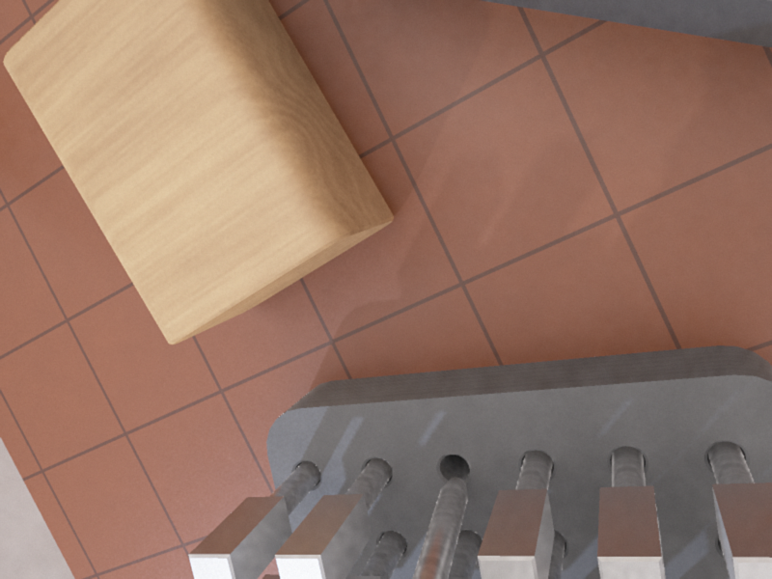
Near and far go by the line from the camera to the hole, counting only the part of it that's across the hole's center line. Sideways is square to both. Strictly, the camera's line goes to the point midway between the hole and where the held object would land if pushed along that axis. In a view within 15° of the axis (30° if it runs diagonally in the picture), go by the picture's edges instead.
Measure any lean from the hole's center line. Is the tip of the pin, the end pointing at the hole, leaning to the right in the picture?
No
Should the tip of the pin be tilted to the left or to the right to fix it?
The tip should be tilted to the right.
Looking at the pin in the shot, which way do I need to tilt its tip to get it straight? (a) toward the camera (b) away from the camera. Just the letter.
b
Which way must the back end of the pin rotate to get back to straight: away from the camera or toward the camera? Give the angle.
Toward the camera, 5°
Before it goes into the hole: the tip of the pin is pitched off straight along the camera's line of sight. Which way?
Toward the lens
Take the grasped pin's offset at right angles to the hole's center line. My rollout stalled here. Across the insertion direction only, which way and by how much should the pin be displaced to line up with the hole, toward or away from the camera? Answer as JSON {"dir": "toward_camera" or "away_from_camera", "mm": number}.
{"dir": "toward_camera", "mm": 1.2}
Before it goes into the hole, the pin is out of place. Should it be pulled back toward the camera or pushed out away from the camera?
Pulled back
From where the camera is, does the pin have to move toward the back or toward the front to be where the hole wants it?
front
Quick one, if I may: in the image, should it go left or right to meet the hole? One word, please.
left
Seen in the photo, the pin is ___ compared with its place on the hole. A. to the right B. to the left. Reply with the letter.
A
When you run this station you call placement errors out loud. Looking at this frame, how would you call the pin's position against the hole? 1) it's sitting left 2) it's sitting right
2
